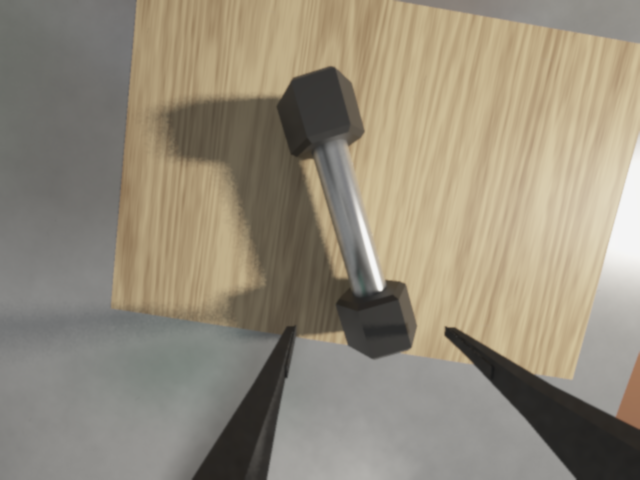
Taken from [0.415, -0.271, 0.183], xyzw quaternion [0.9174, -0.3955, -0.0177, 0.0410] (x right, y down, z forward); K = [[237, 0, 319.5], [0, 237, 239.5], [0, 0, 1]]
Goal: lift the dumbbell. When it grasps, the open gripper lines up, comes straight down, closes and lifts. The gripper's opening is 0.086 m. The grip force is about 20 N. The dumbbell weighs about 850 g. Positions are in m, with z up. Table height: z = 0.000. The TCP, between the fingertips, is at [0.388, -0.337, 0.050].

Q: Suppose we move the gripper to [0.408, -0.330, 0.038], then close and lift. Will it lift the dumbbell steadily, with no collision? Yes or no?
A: No

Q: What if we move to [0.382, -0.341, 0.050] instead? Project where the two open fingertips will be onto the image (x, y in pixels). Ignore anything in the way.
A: [295, 341] and [442, 342]

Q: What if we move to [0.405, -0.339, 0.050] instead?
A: [319, 310] and [467, 312]

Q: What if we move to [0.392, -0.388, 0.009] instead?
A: [354, 345] and [467, 345]

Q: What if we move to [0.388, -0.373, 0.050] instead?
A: [341, 369] and [486, 370]

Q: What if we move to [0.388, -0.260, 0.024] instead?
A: [216, 235] and [343, 236]

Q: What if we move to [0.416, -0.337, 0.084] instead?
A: [332, 321] and [531, 322]

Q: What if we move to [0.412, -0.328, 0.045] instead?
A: [314, 287] and [458, 288]

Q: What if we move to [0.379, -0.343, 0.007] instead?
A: [300, 316] and [412, 317]
